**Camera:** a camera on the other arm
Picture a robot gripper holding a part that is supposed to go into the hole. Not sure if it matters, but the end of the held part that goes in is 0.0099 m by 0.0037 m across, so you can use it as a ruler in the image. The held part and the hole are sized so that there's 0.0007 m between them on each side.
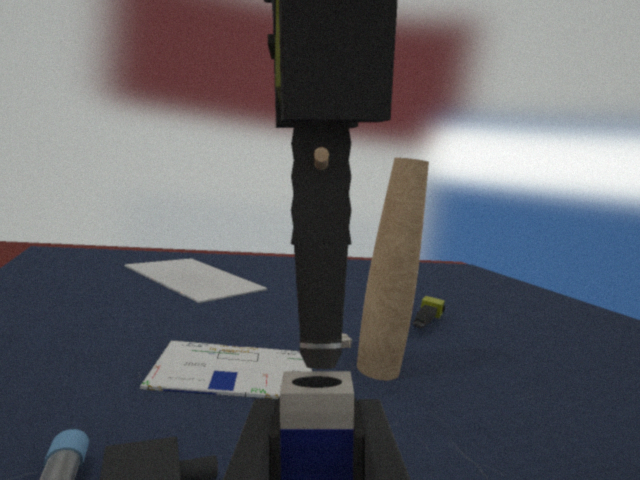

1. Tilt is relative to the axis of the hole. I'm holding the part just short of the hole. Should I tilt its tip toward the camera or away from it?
Away from the camera.
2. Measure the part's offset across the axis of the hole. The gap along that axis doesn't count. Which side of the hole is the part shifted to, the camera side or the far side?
The far side, 3 mm.
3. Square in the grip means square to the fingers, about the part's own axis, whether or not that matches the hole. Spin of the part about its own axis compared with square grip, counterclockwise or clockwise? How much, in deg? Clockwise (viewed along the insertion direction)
9° clockwise
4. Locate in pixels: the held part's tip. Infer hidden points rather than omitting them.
(320, 367)
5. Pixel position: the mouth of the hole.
(316, 381)
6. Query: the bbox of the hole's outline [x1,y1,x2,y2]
[291, 376, 341, 387]
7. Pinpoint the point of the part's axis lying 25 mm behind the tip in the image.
(321, 258)
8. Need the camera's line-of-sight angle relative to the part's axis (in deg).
74
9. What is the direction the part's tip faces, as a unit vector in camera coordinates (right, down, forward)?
[0.00, 1.00, -0.05]
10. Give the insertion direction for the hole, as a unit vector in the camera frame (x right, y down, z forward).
[0.00, 0.99, 0.15]
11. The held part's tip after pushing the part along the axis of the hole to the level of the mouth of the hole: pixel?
(320, 374)
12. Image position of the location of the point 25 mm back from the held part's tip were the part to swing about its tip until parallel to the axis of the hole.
(320, 260)
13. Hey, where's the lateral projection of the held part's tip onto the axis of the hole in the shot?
(316, 374)
